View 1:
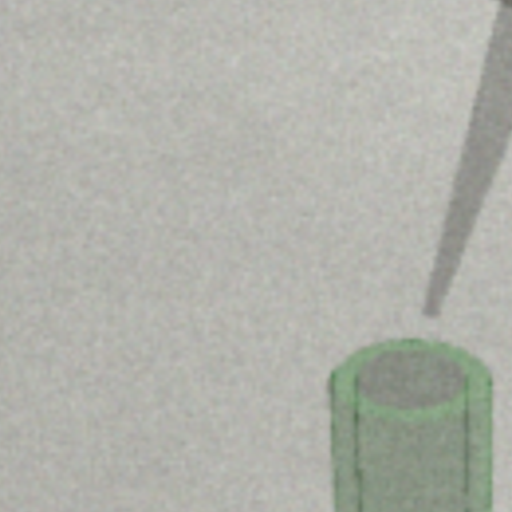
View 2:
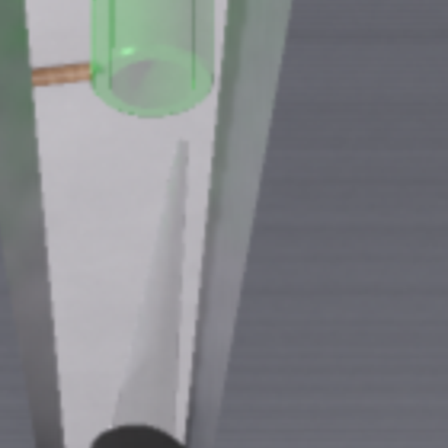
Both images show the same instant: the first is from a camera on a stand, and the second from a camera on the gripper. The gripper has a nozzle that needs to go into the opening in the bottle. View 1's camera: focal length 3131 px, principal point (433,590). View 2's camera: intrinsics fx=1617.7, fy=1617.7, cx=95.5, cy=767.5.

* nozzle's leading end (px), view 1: (429,314)

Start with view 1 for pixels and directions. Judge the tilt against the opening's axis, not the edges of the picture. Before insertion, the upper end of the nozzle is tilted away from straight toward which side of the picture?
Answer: Right

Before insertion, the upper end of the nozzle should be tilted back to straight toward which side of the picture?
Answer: Left
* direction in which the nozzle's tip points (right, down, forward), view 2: [0.12, -0.89, 0.44]
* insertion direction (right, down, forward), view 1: [0.02, 0.81, 0.58]
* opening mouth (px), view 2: (152,84)
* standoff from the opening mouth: 9.3 mm
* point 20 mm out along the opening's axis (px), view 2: (152,236)
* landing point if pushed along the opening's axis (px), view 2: (182,74)
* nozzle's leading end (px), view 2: (183,144)

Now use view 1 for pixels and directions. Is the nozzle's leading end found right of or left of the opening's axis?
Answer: right
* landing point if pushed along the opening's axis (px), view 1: (431,400)
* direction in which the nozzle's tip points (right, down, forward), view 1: [-0.29, 0.83, 0.48]

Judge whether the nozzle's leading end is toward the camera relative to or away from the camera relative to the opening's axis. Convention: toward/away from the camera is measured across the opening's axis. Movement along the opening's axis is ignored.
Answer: toward

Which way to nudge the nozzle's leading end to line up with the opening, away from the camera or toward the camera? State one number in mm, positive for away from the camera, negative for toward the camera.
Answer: 3.8

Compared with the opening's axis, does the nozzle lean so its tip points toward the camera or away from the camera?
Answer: toward

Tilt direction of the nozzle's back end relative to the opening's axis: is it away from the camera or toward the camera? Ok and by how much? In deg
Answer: away, 5°
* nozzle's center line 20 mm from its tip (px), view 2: (165,269)
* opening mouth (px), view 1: (410,379)
